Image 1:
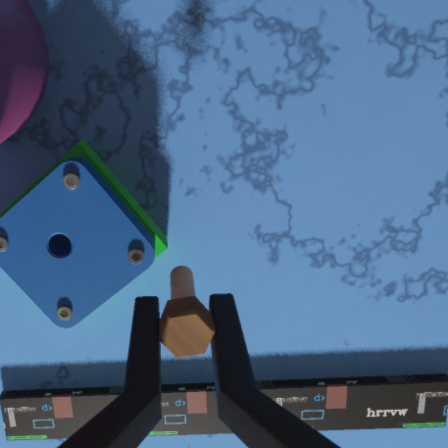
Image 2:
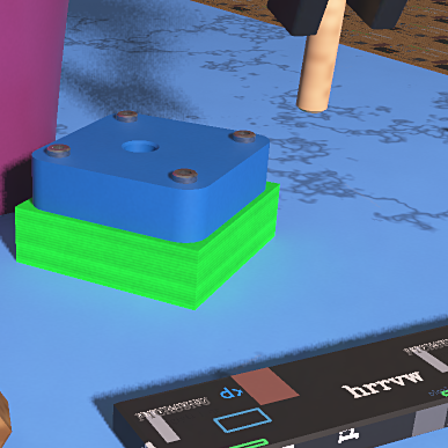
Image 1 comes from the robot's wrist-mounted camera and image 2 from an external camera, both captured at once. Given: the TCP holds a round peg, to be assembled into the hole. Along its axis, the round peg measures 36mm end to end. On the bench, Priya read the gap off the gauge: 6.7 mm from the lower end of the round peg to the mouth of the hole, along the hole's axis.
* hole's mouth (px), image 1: (59, 245)
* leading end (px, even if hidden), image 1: (181, 275)
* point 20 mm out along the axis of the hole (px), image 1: (46, 265)
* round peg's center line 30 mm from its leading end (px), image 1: (185, 324)
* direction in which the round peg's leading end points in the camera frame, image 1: [0.05, -0.43, 0.90]
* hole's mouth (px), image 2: (140, 146)
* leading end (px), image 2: (310, 108)
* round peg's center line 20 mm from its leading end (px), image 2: (326, 16)
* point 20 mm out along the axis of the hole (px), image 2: (143, 52)
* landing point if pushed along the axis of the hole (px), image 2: (307, 139)
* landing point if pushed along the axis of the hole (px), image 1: (180, 268)
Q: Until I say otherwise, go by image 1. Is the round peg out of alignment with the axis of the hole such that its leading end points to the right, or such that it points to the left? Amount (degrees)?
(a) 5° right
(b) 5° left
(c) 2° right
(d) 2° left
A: d
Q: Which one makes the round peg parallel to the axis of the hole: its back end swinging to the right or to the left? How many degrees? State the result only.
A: left, 2°
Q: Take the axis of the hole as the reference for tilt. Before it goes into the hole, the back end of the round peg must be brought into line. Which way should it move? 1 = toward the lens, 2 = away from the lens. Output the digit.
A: 1
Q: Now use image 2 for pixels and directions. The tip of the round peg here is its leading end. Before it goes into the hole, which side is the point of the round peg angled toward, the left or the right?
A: It's angled toward the left.
